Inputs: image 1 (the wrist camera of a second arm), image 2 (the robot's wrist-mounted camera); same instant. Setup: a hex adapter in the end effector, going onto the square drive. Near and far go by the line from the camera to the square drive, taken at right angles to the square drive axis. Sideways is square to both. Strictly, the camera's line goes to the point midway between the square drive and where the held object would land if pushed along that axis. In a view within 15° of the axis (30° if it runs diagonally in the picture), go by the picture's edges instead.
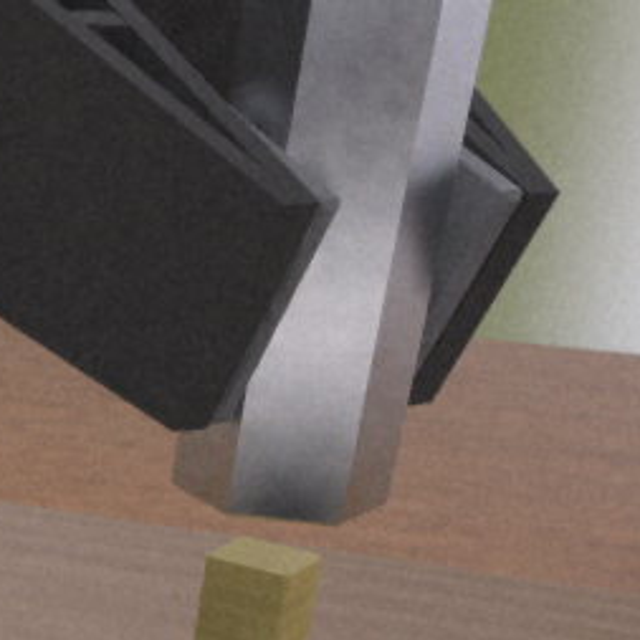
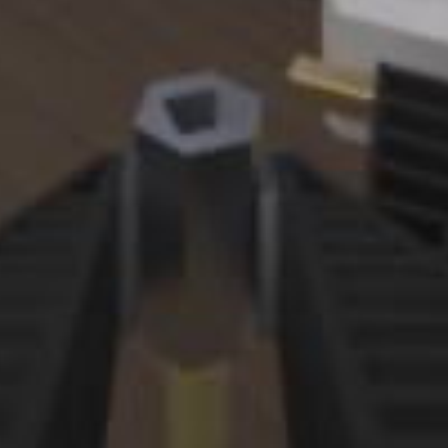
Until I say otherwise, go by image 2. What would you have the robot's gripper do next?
Twist the hex adapter 4° counterclockwise, as seen from its upper end. Then guide it straight on.

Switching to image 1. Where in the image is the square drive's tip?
(264, 555)

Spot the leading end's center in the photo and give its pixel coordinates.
(276, 496)

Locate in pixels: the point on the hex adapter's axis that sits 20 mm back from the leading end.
(328, 209)

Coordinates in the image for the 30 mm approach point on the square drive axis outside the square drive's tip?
(342, 123)

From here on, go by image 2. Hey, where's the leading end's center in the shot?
(197, 326)

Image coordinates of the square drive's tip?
(197, 351)

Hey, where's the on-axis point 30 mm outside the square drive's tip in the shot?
(199, 173)

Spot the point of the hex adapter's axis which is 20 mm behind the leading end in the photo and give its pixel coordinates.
(198, 208)

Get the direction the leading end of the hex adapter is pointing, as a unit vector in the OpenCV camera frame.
[-0.02, 0.85, 0.52]

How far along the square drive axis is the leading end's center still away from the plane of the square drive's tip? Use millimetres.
4.6 mm

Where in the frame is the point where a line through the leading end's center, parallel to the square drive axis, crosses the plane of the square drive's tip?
(197, 351)

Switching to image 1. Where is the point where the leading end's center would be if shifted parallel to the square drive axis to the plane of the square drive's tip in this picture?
(265, 555)

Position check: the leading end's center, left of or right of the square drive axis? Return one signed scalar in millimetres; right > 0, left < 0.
+0.1
